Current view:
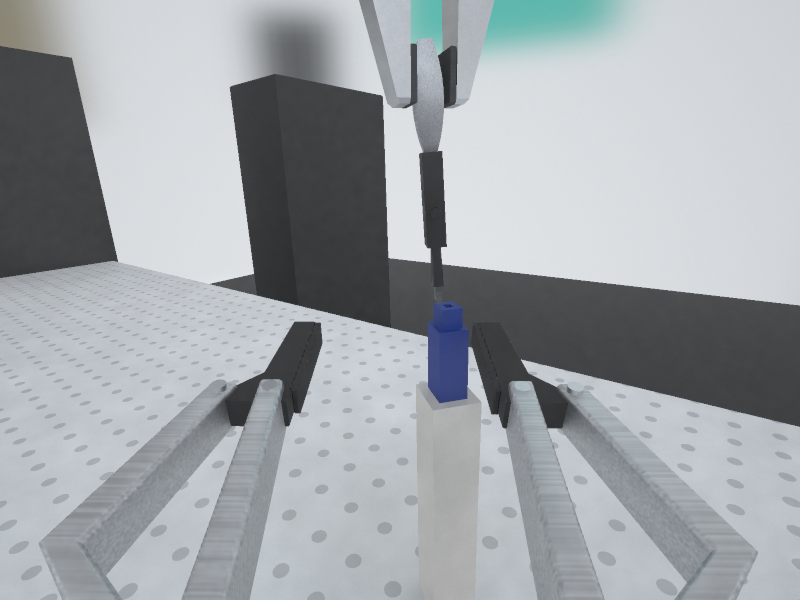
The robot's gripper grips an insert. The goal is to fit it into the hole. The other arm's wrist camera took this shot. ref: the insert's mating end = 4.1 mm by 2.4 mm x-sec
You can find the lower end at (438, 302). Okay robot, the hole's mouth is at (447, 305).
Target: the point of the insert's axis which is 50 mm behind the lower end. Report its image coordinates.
(431, 169)
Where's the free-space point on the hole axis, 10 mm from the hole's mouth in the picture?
(448, 281)
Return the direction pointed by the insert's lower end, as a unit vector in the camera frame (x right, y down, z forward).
[0.09, 0.94, 0.32]
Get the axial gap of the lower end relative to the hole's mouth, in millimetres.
3.2 mm
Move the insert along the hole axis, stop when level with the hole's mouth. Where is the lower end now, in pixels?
(438, 309)
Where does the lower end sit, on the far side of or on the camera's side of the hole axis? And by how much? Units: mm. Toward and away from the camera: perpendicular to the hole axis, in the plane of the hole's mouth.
camera's side, 5.7 mm
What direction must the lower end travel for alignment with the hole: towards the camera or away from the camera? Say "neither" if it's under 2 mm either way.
away
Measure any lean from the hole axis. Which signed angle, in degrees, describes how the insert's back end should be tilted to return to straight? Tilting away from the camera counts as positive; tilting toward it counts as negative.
+2°
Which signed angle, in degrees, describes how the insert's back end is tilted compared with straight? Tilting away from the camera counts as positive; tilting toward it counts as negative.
-2°
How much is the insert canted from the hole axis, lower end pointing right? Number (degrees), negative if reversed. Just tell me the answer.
+3
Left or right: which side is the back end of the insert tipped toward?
Left
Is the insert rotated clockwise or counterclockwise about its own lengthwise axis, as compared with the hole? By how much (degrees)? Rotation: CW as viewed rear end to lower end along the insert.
Unclear from this view: probably between 25° clockwise and 19° counterclockwise. A closer look or another angle would help.
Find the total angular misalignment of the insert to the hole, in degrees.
4°
